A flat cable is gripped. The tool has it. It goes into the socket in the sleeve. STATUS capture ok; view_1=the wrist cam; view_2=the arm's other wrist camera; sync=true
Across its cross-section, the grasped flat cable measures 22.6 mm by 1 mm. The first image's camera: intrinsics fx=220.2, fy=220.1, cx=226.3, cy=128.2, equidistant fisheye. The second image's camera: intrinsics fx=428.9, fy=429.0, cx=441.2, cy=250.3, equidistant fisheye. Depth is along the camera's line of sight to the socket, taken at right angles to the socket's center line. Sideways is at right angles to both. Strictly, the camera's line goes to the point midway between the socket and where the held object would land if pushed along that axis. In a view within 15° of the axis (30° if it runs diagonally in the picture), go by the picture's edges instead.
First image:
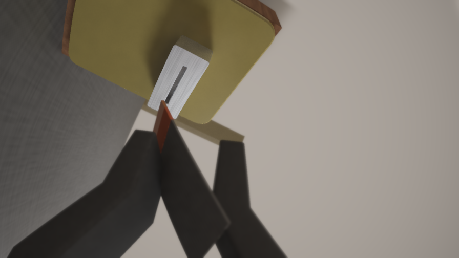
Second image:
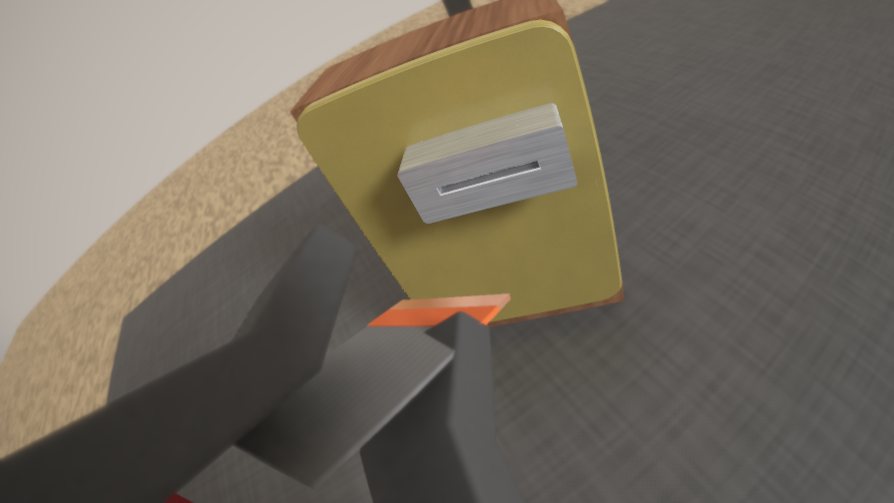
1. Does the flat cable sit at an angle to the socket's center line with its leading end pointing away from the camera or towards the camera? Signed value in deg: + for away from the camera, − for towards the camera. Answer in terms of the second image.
20
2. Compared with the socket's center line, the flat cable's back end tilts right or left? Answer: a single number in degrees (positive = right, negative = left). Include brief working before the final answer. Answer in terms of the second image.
Leading end at [451, 299]
30 mm back along its center line: [325, 402]
If it were straight, that would be at [433, 473]
The difference has a component of 106.9 px left
At about 7.74 px/mm, that's 106.9 / 7.74 = 13.8 mm
Its back end leans asin(13.8 / 30) = 27° that way, so its leading end points right
=> -27
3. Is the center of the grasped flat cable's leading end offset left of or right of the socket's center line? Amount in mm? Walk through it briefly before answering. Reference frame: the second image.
Leading end at [451, 299], socket at [487, 178]
Gap along the axis ≈ 32.8 mm
Pushed straight in, it lands at [462, 185]
Its miss has a component of 24.8 px left
Scale that way ≈ 4.47 px/mm
Offset = 24.8 / 4.47 = 5.5 mm
=> 5.5 mm left
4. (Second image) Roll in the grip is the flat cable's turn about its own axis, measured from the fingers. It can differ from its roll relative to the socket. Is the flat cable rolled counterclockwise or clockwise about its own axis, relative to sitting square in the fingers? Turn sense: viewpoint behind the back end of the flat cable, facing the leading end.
Clockwise
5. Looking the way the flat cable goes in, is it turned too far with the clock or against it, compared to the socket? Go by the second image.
Against it
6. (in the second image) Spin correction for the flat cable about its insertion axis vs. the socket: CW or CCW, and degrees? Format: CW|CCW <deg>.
CW 5
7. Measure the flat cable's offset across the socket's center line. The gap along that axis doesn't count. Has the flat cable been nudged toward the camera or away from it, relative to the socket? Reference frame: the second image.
Away from it
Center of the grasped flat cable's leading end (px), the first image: [154, 130]
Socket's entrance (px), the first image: [174, 86]
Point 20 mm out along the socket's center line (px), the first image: [160, 115]
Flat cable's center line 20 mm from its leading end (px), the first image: [173, 176]
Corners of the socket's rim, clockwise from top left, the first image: [182, 65], [186, 67], [167, 104], [164, 102]
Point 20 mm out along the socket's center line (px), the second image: [486, 240]
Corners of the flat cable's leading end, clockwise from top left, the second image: [402, 300], [509, 293], [510, 299], [403, 304]
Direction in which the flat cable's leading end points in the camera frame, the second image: [0.54, -0.35, 0.77]
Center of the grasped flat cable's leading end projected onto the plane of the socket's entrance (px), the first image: [179, 76]
